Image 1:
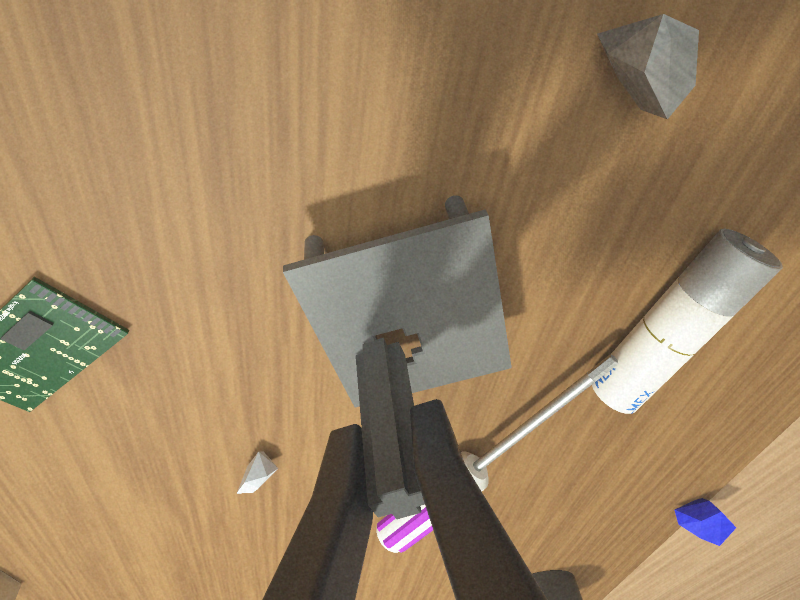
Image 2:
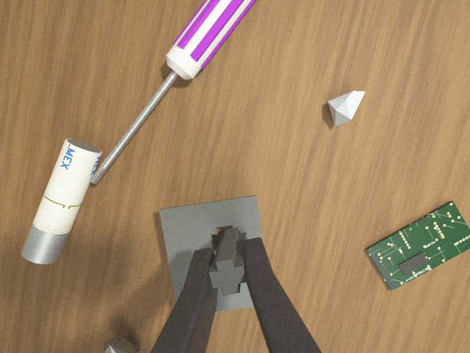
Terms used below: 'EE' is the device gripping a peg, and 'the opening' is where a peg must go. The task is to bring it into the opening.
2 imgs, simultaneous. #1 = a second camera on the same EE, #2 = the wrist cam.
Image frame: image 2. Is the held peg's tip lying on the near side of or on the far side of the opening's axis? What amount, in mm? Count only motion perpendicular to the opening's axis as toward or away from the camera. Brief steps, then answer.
Image 2: tip at [234, 240], opening at [226, 241]
Image 1: tip at [380, 354], opening at [395, 350]
Let g be the gap along the axis, d the offset away from image 2's camera, and s the offset to the right in image 2
s ≈ 4.1 mm
In image 2 it looks -1.4 mm out along the axis: 0.31 g + 0.95 d - 0.04 s = -1.4
In image 1 it looks 0.5 mm out along the axis: 0.74 g - 0.66 d - 0.14 s = 0.5
Solving: g = 0.2 mm, d = -1.4 mm
Answer: near side, 1.4 mm
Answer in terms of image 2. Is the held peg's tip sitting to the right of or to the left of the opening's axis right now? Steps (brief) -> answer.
Tip at [234, 240], opening at [226, 241]
Gap along the axis ≈ 0.2 mm
Pushed straight in, it lands at [234, 240]
Its miss has a component of 8.2 px right
Scale that way ≈ 2.02 px/mm
Offset = 8.2 / 2.02 = 4.1 mm
Answer: right
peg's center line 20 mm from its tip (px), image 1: [388, 414]
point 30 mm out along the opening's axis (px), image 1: [409, 445]
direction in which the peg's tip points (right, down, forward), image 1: [-0.13, -0.66, 0.74]
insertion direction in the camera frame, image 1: [-0.12, -0.66, 0.74]
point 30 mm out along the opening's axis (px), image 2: [220, 264]
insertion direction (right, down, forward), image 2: [0.05, -0.10, 0.99]
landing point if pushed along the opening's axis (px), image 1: [380, 353]
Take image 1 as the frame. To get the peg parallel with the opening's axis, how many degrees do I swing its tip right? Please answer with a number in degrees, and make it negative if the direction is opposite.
0
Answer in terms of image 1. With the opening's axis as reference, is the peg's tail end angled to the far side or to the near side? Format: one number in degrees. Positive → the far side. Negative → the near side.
0
